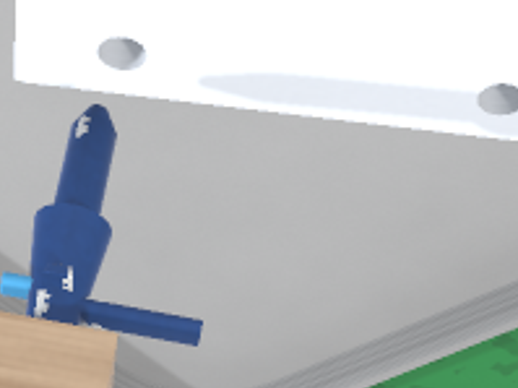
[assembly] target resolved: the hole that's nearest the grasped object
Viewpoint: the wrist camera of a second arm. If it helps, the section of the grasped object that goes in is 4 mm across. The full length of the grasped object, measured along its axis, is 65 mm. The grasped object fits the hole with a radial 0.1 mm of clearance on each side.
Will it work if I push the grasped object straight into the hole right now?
No. Tilt the grasped object's back end 5° right and 3° towards the camera, pivoting on its leading end. Shift the grasped object 1.5 mm right and 2.7 mm towards the camera. Then push it straight in.
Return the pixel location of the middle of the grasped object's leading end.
(98, 110)
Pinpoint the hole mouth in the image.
(122, 53)
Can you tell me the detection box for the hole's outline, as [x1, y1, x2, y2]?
[97, 37, 146, 70]
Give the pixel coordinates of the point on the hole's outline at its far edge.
(120, 69)
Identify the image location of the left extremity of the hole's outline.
(97, 50)
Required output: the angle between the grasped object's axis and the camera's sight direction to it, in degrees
54°
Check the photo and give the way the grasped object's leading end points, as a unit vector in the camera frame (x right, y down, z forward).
[0.13, -0.89, 0.43]
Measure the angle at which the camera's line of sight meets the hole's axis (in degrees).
50°
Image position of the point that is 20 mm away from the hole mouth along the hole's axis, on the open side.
(103, 248)
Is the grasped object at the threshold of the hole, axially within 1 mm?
no
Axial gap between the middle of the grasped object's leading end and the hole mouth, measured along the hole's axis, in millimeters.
4.1 mm
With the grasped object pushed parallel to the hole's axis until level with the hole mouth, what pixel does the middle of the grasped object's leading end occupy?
(102, 72)
